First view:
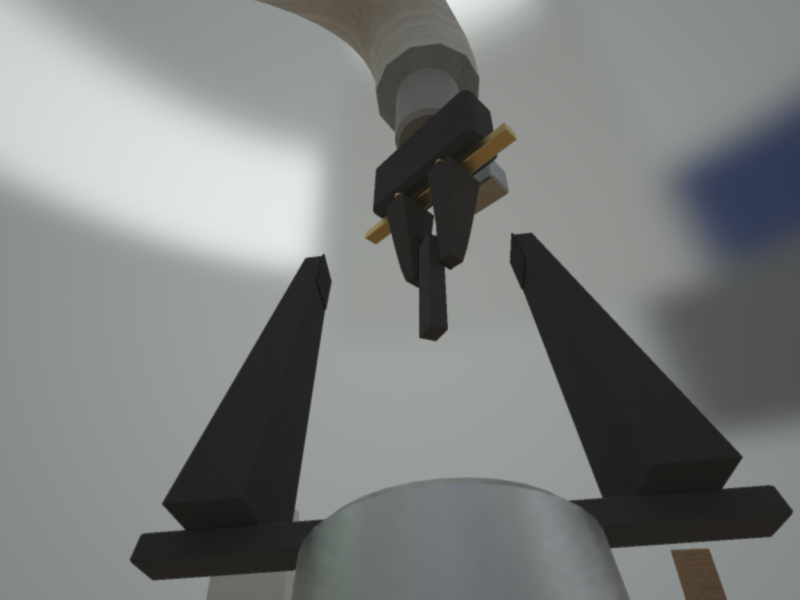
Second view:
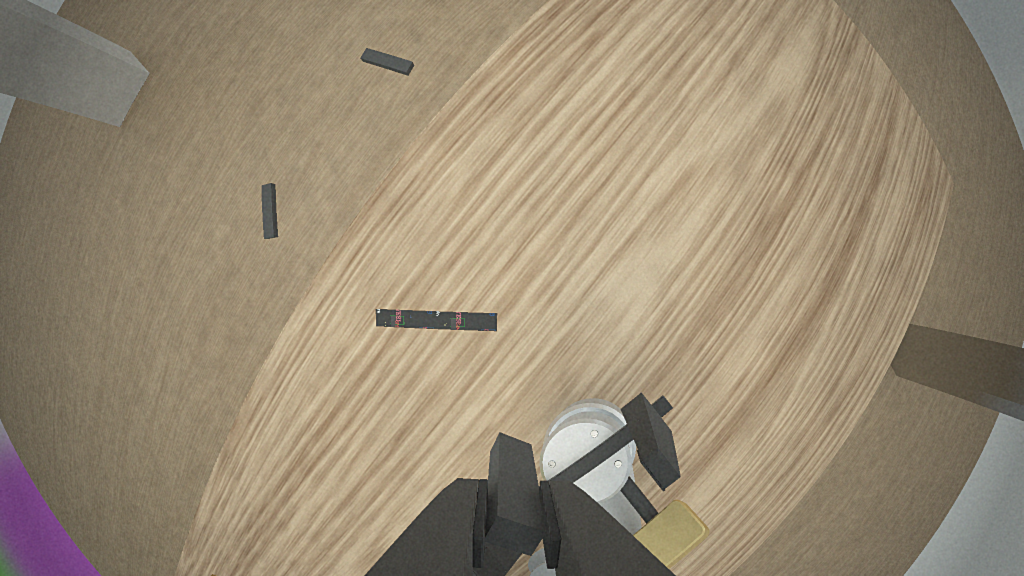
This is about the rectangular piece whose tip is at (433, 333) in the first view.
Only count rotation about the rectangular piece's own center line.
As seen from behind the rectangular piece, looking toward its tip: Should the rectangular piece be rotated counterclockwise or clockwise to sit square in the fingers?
counterclockwise
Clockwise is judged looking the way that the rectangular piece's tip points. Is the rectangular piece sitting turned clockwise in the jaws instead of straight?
yes
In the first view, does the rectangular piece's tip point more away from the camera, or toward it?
toward
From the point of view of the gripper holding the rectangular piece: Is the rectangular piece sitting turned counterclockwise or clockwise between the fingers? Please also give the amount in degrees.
22° clockwise
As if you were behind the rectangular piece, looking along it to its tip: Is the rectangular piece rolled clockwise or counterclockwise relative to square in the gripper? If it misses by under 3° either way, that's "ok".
clockwise
